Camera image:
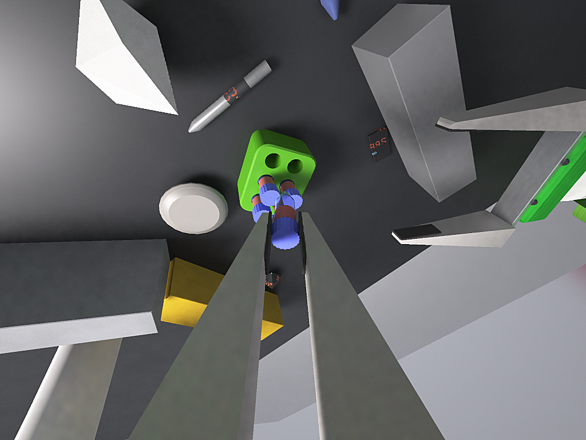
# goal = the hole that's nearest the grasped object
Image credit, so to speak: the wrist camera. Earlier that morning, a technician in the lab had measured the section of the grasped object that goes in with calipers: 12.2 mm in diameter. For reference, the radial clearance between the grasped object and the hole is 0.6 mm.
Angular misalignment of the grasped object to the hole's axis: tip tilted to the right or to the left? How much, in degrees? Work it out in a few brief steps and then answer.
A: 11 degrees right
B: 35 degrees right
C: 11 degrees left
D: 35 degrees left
Tip at (285, 193)
30 mm back along its center line: (285, 223)
If it were straight, that would be at (296, 223)
The difference has a component of 10.5 px to the left
At about 1.78 px/mm, that's 10.5 / 1.78 = 5.9 mm
Its rear end leans asin(5.9 / 30) = 11° that way, so its tip points to the right
So: A

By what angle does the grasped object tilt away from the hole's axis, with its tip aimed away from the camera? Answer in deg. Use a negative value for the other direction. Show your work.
Tip at (285, 193)
30 mm back along its center line: (285, 223)
If it were straight, that would be at (296, 223)
The difference has a component of 2.9 px nearer to the camera
At about 1.27 px/mm, that's 2.9 / 1.27 = 2.3 mm
Its rear end leans asin(2.3 / 30) = 4° that way, so its tip points further from the camera
So: 4

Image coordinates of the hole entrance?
(273, 161)

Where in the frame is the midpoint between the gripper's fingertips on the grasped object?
(285, 219)

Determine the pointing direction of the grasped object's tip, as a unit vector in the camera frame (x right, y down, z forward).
[-0.03, -0.66, 0.75]

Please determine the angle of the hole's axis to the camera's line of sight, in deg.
30 degrees

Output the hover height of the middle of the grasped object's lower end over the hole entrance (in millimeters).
43.6 mm

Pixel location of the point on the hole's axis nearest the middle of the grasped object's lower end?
(285, 193)

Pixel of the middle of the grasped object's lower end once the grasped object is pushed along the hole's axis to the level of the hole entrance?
(273, 161)
